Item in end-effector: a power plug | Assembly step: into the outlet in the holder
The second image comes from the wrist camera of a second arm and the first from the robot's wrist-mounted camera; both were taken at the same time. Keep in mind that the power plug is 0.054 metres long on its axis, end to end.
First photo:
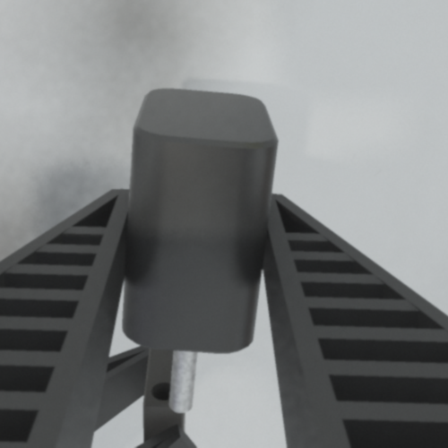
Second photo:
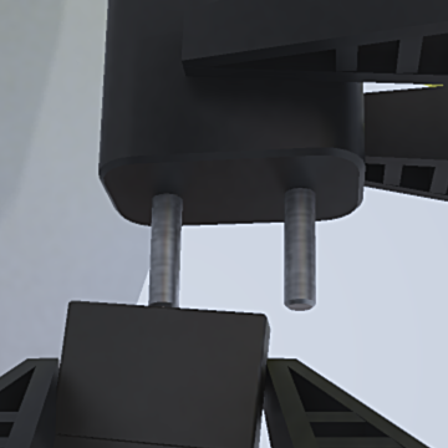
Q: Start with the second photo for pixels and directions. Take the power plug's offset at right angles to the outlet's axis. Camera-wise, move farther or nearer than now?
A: Nearer
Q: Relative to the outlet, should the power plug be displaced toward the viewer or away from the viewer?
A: Toward the viewer
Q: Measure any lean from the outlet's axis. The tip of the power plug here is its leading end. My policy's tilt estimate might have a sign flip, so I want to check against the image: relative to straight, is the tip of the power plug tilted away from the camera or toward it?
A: The tip is tilted toward the camera.
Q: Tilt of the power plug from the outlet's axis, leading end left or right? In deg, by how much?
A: Right, 5°
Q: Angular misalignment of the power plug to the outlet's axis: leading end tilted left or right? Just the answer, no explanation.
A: Right
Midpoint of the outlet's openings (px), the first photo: [166, 360]
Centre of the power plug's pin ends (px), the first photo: [181, 377]
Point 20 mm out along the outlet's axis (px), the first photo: [167, 279]
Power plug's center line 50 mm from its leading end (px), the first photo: [203, 135]
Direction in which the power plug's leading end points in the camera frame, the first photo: [-0.08, 0.94, 0.32]
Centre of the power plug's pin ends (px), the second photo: [230, 308]
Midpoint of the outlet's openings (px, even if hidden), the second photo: [170, 313]
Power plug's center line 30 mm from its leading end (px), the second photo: [234, 114]
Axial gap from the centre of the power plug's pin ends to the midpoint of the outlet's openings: 2.1 mm
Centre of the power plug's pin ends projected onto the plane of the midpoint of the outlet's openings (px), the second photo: [229, 323]
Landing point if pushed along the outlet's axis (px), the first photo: [181, 385]
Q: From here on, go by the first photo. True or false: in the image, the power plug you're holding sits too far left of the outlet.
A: False
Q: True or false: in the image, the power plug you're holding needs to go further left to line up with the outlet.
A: True
